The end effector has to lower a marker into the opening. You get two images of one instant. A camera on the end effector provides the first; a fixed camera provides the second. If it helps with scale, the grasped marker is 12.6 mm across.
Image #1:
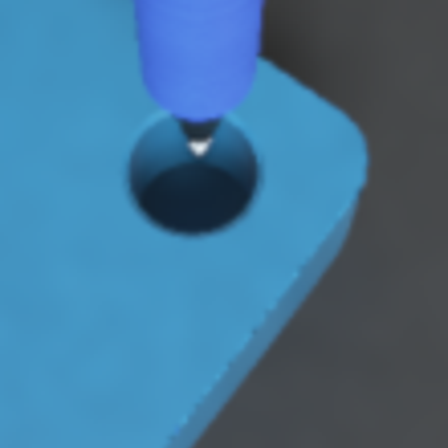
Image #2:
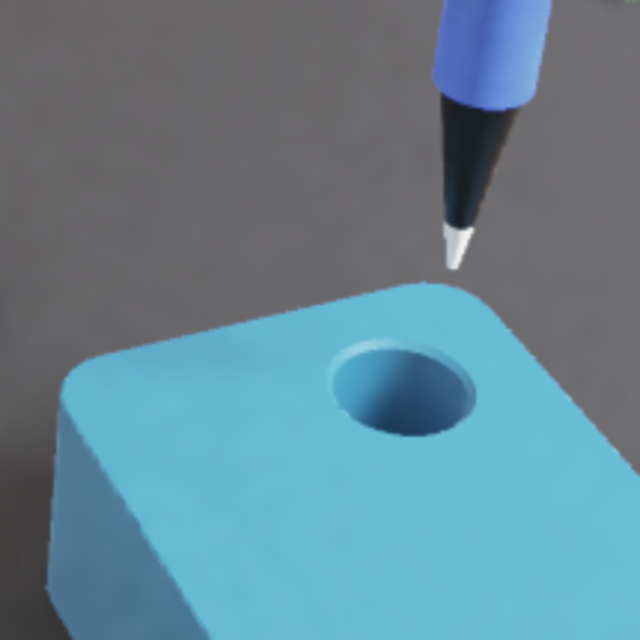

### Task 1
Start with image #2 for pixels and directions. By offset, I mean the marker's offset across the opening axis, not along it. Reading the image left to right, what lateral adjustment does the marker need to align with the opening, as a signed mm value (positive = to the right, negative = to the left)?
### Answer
-4 mm

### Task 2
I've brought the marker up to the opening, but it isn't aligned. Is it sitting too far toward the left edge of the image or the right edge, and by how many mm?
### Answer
The right edge, 4 mm

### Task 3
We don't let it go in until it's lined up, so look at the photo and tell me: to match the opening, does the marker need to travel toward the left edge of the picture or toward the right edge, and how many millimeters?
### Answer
Toward the left edge, 4 mm
